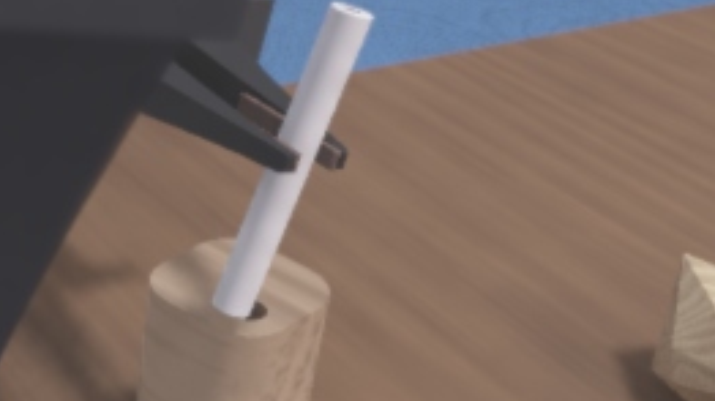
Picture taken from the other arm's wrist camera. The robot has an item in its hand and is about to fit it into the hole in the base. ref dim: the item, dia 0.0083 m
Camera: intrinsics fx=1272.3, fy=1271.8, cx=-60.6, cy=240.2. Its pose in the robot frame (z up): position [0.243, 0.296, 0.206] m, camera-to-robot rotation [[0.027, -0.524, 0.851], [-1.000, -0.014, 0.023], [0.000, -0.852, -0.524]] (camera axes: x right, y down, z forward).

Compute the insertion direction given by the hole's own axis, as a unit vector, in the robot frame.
[0.00, 0.00, -1.00]
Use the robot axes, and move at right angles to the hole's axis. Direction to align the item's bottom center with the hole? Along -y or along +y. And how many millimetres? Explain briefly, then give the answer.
Move right ≈ 3.7 mm, along [-0.25, -0.97, 0.00]
Move farther from the camera ≈ 8.4 mm, along [0.97, -0.25, 0.00]
y: 3.7 × -0.97 + 8.4 × -0.25 = -5.7 mm
So: -y, 5.7 mm
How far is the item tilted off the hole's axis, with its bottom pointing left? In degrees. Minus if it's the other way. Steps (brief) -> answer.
Bottom at (230, 307)
50 mm back along its center line: (318, 92)
If it were straight, that would be at (261, 95)
The difference has a component of 56.7 px right
At about 5.23 px/mm, that's 56.7 / 5.23 = 10.8 mm
Its back end leans asin(10.8 / 50) = 12° that way, so its bottom points left
So: 12
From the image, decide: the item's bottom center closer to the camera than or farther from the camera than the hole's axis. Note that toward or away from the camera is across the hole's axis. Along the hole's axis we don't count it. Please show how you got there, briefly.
Bottom at (230, 307), hole at (247, 309)
Gap along the axis ≈ 5.4 mm
Pushed straight in, it lands at (227, 327)
Its miss has a component of 21.3 px closer to the camera
Scale that way ≈ 2.55 px/mm
Offset = 21.3 / 2.55 = 8.4 mm
So: Closer
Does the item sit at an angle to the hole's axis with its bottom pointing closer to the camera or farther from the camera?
Closer
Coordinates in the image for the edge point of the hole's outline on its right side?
(267, 312)
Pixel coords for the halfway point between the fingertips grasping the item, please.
(316, 162)
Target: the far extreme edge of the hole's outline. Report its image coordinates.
(249, 299)
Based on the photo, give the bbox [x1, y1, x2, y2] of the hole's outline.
[228, 298, 267, 320]
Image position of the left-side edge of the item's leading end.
(211, 300)
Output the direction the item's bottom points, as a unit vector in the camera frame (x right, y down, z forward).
[-0.26, 0.88, 0.40]
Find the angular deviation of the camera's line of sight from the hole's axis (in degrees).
56 deg
